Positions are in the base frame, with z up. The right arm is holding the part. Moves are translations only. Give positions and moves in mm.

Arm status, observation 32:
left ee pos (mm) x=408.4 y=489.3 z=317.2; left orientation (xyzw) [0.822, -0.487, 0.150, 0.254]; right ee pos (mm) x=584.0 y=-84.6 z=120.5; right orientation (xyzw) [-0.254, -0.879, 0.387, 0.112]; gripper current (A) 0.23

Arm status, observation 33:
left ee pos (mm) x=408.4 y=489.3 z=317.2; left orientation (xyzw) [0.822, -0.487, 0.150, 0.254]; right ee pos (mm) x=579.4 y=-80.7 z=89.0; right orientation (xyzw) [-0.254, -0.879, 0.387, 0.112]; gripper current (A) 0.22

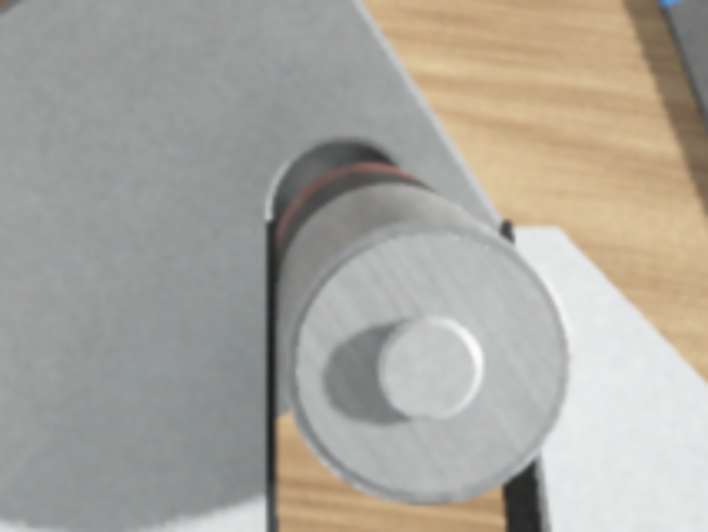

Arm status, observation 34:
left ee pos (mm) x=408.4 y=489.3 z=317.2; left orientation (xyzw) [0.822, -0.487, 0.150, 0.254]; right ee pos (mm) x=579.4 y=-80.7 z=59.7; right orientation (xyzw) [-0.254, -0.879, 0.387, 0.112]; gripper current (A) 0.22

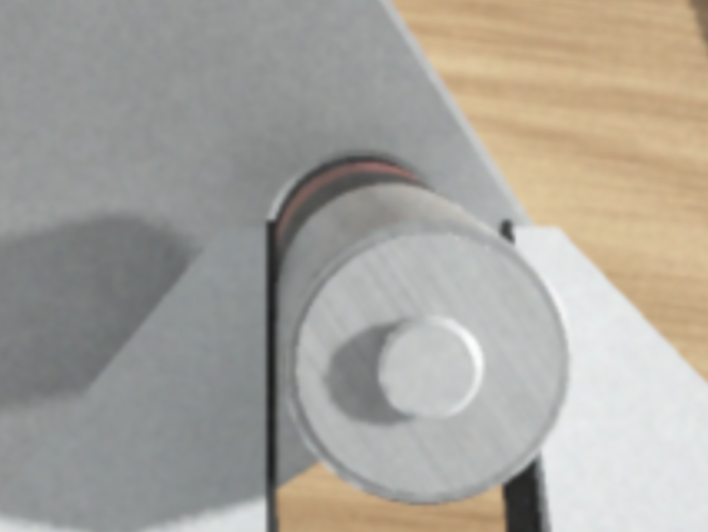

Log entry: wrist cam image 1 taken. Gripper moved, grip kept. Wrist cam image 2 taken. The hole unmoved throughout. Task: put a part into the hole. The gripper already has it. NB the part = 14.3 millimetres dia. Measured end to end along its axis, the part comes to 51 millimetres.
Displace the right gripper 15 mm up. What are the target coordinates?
x=579.4 y=-80.7 z=74.7
